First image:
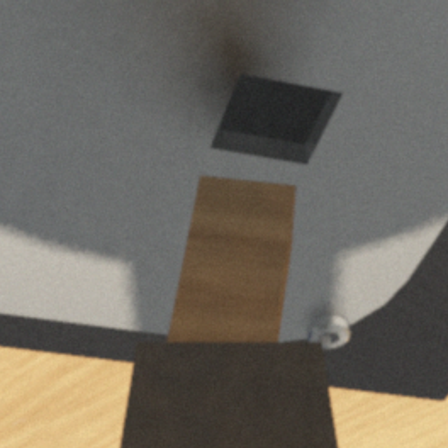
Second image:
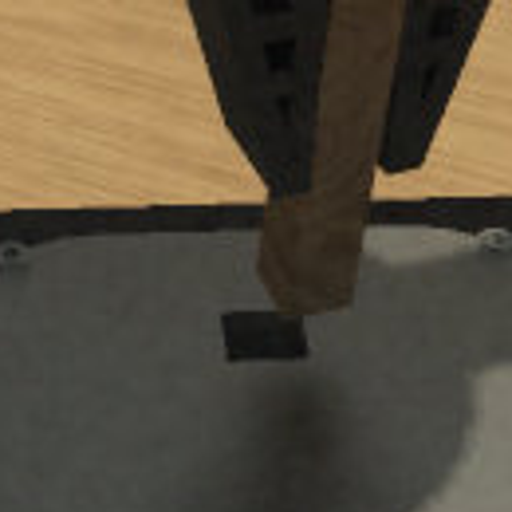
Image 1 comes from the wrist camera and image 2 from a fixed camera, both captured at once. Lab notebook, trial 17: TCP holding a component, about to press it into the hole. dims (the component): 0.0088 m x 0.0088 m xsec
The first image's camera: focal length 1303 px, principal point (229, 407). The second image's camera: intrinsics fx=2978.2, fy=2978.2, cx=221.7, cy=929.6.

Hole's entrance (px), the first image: (275, 121)
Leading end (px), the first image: (247, 210)
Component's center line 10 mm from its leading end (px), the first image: (233, 295)
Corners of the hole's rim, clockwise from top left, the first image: (240, 73), (343, 92), (307, 164), (209, 148)
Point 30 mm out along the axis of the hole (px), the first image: (299, 389)
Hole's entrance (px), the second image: (264, 335)
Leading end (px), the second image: (303, 289)
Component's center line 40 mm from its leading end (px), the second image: (346, 20)
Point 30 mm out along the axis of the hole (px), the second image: (274, 116)
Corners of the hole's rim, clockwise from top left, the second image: (220, 312), (301, 309), (310, 358), (227, 361)
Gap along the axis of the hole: 0.008 m
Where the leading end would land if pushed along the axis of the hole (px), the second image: (300, 343)
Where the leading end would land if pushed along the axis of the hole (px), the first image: (243, 147)
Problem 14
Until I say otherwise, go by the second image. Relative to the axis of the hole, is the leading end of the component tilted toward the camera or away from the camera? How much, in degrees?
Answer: Away, 10°
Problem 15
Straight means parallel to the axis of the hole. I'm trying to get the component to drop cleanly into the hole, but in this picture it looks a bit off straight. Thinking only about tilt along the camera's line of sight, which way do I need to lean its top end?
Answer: Away from the camera
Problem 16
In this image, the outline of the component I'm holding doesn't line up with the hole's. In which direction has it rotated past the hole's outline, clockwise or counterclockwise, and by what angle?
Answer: Counterclockwise, 17°.
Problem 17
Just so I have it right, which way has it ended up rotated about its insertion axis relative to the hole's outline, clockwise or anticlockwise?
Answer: Anticlockwise
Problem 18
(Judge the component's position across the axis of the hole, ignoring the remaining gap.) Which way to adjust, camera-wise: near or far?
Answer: Far.
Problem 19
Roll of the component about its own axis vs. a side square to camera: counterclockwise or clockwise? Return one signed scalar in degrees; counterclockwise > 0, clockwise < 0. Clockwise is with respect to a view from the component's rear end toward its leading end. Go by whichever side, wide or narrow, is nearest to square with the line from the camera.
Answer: 28
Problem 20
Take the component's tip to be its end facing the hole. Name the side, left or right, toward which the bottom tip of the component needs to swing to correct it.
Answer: right
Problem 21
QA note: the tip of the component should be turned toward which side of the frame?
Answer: Right
